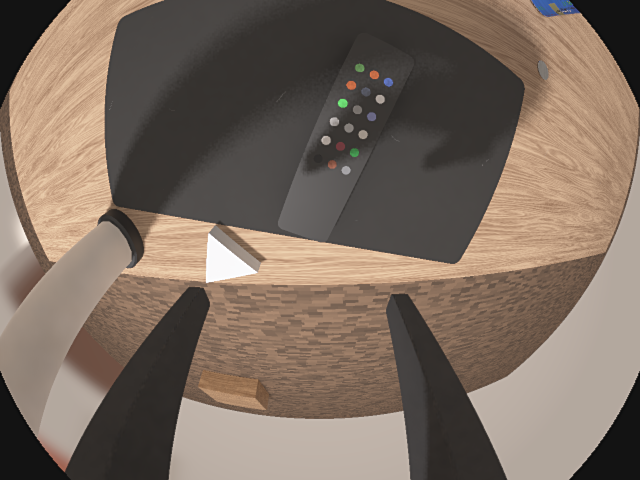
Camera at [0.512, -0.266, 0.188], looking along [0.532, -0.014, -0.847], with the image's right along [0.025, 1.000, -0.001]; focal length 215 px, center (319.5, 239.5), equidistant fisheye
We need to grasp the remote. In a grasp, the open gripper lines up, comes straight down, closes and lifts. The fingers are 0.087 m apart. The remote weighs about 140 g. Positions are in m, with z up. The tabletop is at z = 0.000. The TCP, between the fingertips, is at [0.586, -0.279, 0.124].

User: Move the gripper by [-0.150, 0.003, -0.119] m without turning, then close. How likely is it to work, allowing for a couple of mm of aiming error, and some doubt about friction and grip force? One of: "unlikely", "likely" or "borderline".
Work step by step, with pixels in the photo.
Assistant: Open fingertips: [251, 38] and [359, 36]
Their height above the table: 0.006 m
Way in: a finger hits the remote at [369, 37].
Answer: unlikely

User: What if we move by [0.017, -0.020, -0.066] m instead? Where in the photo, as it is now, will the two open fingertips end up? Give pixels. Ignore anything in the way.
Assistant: [225, 248] and [336, 251]

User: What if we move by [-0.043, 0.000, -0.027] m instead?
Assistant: [205, 191] and [386, 192]

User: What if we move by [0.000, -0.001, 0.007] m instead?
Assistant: [200, 305] and [389, 313]

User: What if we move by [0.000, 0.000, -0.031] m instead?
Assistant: [226, 258] and [375, 261]
